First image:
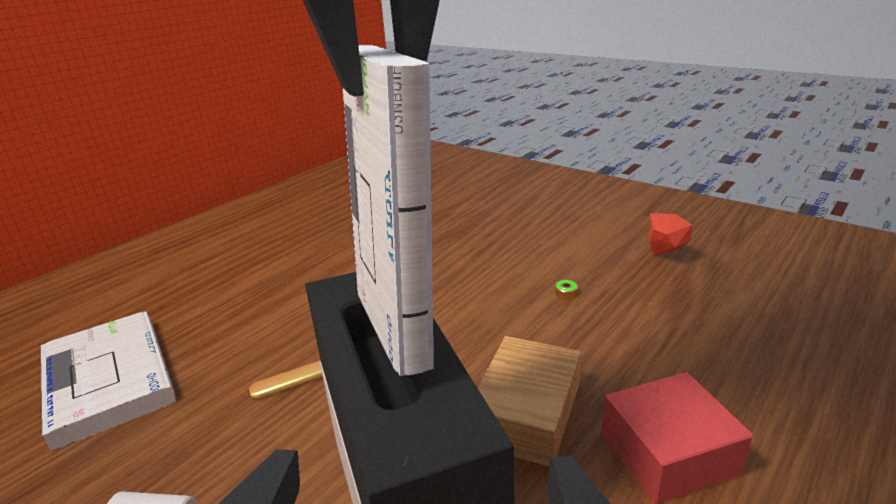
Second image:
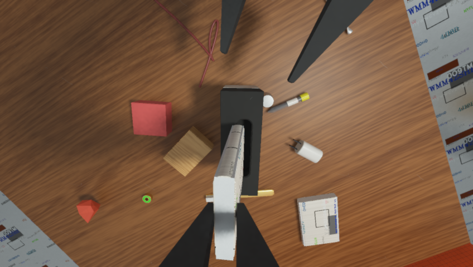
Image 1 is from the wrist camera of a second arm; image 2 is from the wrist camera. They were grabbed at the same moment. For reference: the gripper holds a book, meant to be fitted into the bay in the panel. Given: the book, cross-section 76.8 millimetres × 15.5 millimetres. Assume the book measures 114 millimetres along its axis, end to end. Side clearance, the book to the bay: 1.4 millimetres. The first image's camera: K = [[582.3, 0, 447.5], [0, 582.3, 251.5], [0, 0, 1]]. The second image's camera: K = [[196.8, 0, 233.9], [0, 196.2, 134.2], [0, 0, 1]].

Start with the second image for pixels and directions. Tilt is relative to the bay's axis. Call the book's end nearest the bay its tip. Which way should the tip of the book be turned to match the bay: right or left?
Left
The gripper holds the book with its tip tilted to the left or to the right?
The tip is tilted to the right.
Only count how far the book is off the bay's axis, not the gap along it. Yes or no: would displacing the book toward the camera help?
Yes
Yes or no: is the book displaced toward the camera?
No
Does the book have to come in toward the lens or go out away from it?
in
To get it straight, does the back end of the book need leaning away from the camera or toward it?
Toward the camera
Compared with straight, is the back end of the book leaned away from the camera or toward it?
Away from the camera
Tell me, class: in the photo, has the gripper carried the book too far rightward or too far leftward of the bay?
It has carried it too far leftward.
